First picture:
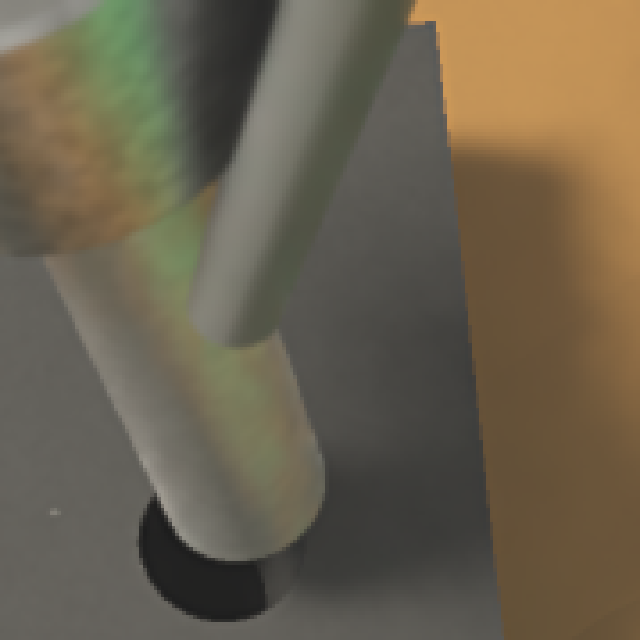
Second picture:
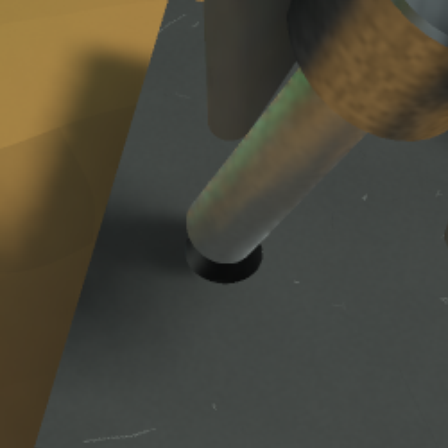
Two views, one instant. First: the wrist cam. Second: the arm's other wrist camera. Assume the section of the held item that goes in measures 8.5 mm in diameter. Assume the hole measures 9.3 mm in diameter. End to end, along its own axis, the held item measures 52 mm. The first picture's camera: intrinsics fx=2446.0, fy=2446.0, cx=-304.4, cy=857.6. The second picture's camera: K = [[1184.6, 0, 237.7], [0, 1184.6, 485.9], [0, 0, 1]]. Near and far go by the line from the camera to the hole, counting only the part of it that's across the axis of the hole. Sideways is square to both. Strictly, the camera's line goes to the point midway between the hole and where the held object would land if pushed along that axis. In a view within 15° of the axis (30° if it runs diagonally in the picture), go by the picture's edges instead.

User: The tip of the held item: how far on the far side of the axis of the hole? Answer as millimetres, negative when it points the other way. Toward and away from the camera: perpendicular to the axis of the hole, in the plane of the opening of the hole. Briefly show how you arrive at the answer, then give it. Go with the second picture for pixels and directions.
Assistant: The second picture: tip at (221, 228), hole at (223, 251)
The first picture: tip at (245, 488), hole at (221, 542)
Let g be the gap along the axis, d the offset away from the second picture's camera, and s the offset to the right in the second picture
s ≈ -0.5 mm
In the second picture it looks 2.6 mm out along the axis: 0.62 g + 0.79 d = 2.6
In the first picture it looks 3.1 mm out along the axis: 0.34 g - 0.73 d - 0.6 s = 3.1
Solving: g = 5.7 mm, d = -1.2 mm
Final answer: -1.2
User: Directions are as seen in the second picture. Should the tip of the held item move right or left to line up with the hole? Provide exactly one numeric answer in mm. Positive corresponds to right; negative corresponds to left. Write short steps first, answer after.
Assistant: Tip at (221, 228), hole at (223, 251)
Gap along the axis ≈ 5.6 mm
Pushed straight in, it lands at (218, 259)
Its miss has a component of 4.4 px left
Scale that way ≈ 8.5 px/mm
Offset = 4.4 / 8.5 = 0.5 mm
Final answer: 0.5
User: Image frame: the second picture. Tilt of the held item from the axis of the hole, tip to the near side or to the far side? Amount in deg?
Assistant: 12° to the far side
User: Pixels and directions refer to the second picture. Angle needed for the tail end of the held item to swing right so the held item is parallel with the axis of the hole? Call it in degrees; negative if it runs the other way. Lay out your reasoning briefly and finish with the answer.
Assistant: Tip at (221, 228)
30 mm back along its center line: (338, 95)
If it were straight, that would be at (242, 16)
The difference has a component of 103.1 px right
At about 11.04 px/mm, that's 103.1 / 11.04 = 9.3 mm
Its tail end leans asin(9.3 / 30) = 18° that way, so its tip points left
Final answer: -18
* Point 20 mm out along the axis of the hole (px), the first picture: (293, 417)
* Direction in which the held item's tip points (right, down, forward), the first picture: [0.38, 0.31, 0.87]
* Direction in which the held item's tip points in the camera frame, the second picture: [-0.36, 0.20, 0.91]
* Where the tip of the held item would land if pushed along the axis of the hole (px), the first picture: (226, 520)
